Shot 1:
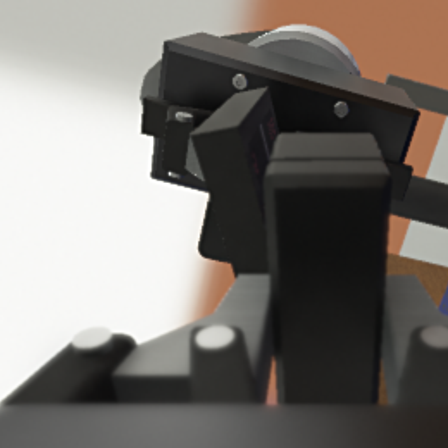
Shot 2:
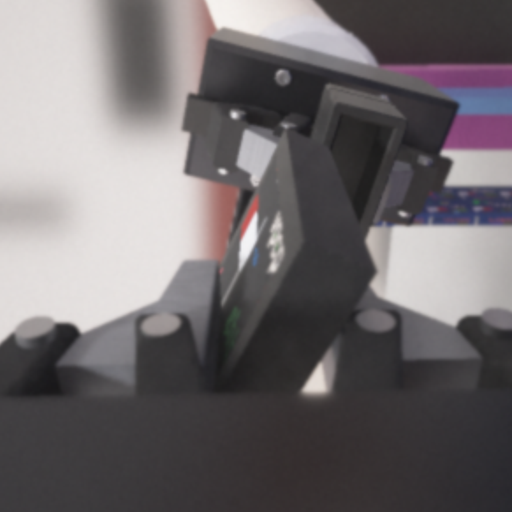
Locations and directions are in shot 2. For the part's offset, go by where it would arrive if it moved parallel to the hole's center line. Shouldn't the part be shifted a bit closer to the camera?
No
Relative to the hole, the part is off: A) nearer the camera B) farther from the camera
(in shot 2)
A
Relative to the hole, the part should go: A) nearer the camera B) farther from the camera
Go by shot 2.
B
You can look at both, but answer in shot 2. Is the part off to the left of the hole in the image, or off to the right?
It's off to the left.
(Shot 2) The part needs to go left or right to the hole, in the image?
Right
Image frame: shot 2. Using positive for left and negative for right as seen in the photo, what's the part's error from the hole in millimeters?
+17.0 mm
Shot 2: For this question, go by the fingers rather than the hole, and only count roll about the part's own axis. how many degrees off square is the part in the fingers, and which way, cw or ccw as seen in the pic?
26° cw
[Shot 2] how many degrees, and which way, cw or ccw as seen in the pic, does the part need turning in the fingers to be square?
26° ccw
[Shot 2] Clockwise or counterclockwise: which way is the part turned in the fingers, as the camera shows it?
clockwise
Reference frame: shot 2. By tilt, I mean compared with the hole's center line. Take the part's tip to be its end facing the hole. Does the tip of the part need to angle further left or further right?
Further right
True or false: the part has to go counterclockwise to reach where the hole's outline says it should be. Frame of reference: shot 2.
True.
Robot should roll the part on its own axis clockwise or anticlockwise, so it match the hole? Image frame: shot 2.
anticlockwise
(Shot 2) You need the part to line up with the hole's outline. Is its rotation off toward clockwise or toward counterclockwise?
It's off toward clockwise.
